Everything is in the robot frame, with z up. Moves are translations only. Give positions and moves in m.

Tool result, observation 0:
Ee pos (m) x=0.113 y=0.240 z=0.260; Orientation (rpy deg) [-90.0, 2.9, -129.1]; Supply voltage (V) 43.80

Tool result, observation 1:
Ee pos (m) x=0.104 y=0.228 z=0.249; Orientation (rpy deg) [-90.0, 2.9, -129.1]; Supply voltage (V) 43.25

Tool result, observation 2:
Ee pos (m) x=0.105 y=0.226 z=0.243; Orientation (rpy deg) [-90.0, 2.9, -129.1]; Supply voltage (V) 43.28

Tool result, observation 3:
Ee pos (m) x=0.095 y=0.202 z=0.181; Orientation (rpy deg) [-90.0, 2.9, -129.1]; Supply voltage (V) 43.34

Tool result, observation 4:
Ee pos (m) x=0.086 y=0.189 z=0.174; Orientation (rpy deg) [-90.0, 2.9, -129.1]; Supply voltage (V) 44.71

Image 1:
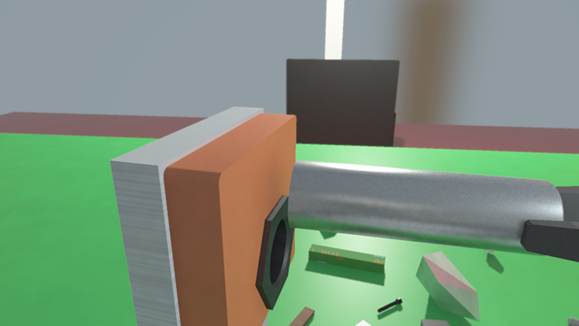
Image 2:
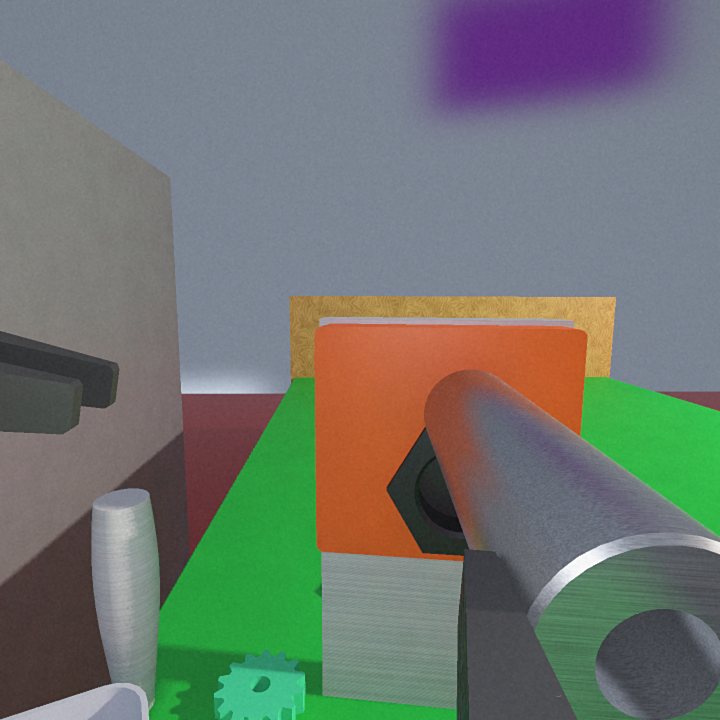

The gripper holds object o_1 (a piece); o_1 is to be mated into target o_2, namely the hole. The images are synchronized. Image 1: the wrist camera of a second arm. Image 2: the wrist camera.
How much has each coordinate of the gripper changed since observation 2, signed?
x=-0.019 y=-0.037 z=-0.069

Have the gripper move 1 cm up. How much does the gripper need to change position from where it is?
x=0.000 y=0.000 z=0.010
